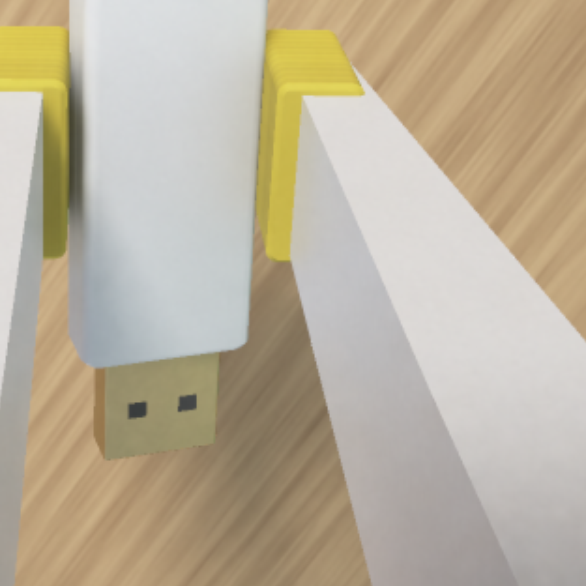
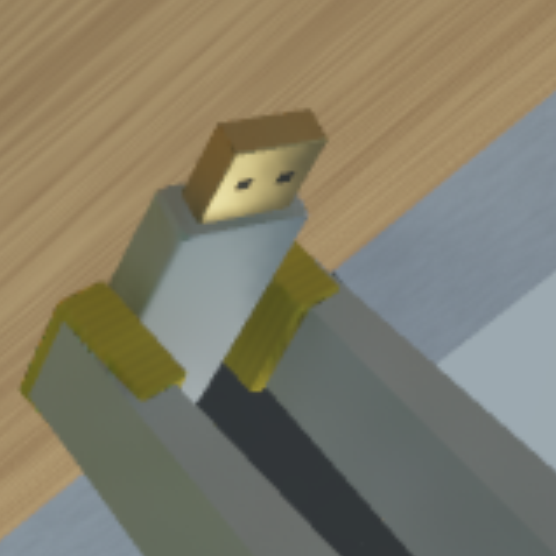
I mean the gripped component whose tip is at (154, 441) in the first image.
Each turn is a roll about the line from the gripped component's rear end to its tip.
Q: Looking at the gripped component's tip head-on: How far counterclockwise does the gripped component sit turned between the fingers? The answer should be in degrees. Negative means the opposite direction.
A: -15
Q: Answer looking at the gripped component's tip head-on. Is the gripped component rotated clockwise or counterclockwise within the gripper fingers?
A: clockwise
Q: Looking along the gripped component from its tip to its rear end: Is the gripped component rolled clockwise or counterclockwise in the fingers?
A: clockwise
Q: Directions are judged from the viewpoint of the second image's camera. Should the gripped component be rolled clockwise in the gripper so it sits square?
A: no
